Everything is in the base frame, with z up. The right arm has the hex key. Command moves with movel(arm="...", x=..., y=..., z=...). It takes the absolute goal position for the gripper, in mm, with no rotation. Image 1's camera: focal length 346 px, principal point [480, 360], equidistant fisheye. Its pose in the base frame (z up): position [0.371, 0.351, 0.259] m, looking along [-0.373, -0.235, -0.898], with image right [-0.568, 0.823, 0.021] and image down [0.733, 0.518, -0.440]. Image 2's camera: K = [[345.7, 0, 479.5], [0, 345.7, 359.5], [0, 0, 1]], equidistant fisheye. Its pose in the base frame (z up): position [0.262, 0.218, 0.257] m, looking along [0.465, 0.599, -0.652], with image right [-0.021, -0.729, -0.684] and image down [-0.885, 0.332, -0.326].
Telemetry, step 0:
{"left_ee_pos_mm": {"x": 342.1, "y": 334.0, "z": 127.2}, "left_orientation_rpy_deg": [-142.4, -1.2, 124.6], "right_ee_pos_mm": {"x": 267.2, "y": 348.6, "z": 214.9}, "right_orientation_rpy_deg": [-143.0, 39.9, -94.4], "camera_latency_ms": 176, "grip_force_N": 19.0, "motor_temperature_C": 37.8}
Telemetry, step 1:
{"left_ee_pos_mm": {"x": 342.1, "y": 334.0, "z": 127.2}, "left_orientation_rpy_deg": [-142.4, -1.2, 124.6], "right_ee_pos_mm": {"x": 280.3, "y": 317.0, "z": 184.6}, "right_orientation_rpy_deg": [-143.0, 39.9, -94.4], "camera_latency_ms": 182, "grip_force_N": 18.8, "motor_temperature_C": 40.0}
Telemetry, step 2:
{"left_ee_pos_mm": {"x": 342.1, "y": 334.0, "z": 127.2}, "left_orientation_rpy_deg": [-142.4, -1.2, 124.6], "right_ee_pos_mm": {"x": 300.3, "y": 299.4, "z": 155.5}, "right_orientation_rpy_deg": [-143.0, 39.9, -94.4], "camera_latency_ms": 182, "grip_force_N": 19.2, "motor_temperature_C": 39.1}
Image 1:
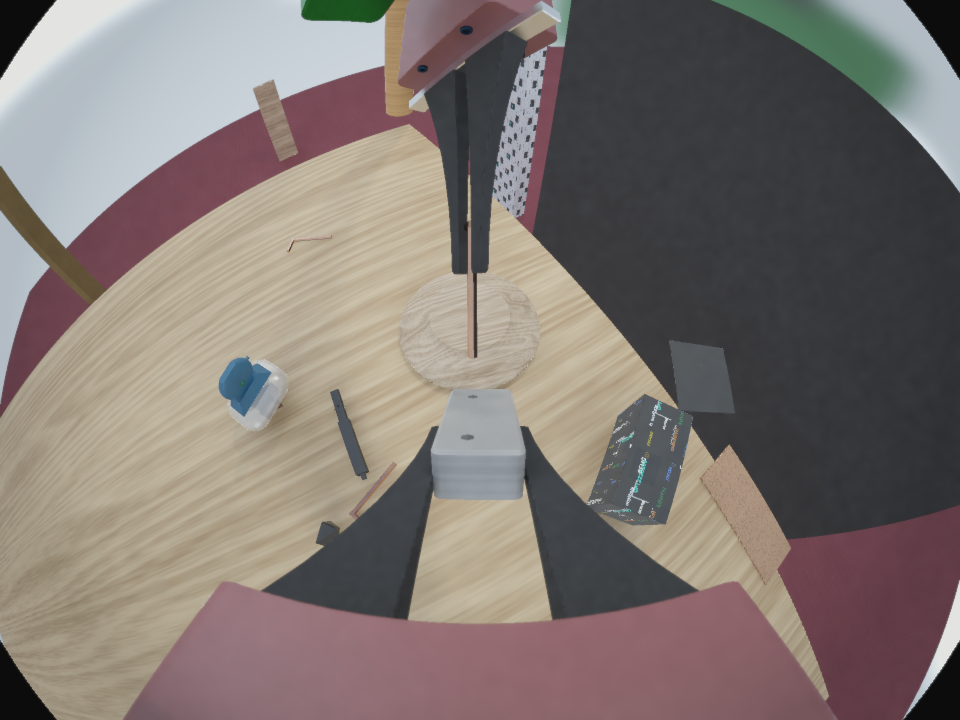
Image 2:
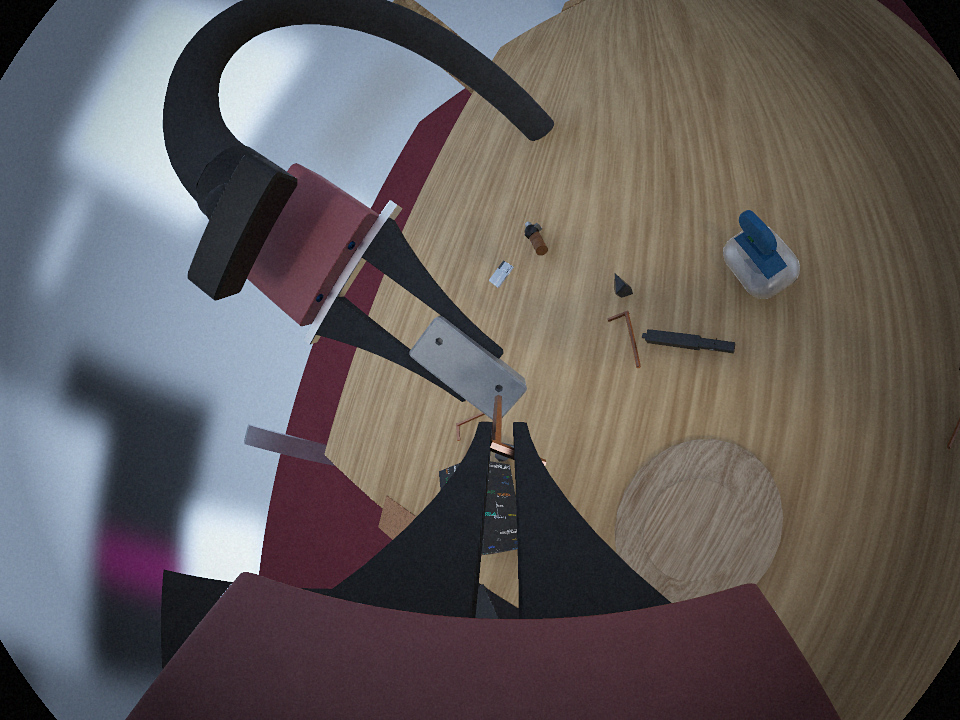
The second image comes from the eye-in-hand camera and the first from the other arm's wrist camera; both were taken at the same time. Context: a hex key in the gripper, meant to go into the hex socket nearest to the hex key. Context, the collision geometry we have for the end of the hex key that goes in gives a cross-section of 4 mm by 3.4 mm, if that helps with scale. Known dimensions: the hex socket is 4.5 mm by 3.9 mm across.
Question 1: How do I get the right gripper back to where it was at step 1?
movel(arm="right", x=280.3, y=317.0, z=184.6)

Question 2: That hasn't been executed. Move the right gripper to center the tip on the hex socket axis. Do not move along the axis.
movel(arm="right", x=300.4, y=299.5, z=155.6)
